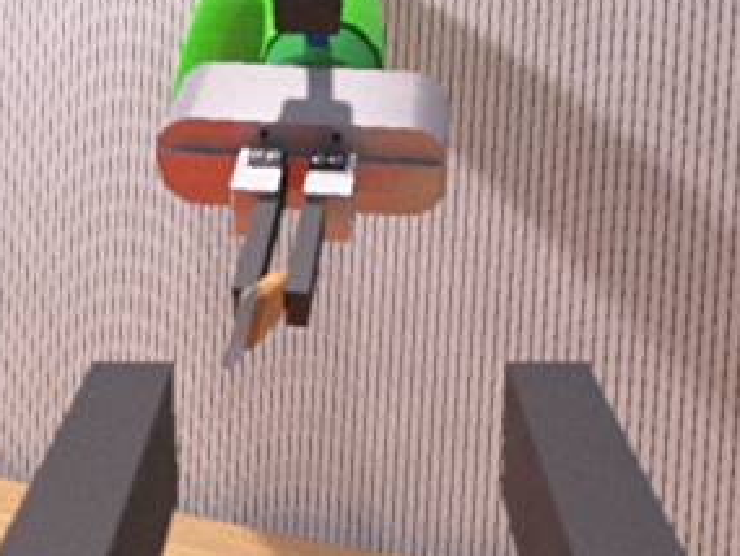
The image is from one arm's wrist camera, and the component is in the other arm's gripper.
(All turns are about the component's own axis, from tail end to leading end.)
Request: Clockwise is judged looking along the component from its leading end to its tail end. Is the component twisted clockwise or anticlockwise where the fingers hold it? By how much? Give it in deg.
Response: 10.7° clockwise

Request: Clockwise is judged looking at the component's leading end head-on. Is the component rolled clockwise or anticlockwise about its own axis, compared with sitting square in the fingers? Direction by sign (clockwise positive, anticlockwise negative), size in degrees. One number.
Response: 10.7

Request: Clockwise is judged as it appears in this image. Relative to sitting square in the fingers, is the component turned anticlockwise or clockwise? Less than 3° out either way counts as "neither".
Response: clockwise

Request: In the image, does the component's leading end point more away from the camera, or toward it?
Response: toward

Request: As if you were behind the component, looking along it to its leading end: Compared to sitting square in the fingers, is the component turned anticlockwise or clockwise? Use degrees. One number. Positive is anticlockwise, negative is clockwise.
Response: 10.7
